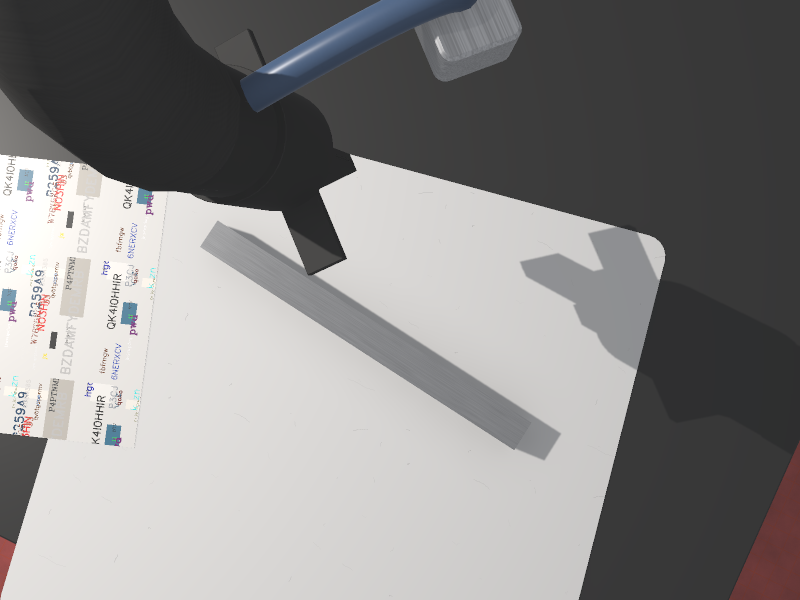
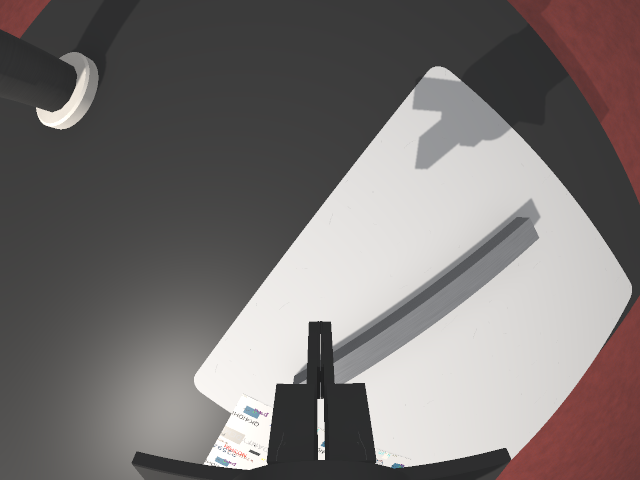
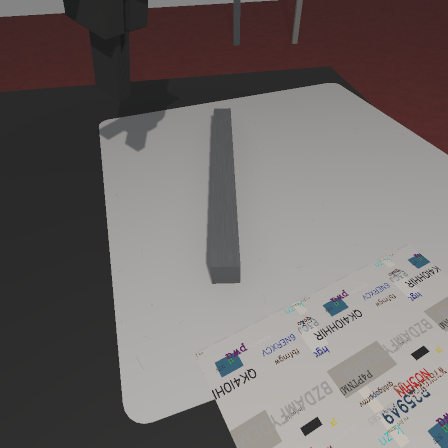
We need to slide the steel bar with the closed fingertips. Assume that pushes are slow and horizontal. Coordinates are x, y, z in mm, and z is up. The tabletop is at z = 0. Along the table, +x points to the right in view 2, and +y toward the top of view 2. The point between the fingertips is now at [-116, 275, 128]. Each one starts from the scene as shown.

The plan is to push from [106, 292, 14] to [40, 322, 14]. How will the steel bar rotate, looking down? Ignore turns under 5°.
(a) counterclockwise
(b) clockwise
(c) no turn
a

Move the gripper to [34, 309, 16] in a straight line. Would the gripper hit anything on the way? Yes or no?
Yes

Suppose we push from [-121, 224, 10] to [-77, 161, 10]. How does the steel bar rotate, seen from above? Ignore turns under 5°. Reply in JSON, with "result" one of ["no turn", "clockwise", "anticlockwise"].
{"result": "anticlockwise"}

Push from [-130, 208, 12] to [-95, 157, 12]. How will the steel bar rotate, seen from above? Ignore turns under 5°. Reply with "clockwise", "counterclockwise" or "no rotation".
counterclockwise

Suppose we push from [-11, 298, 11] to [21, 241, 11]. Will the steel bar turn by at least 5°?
Yes.
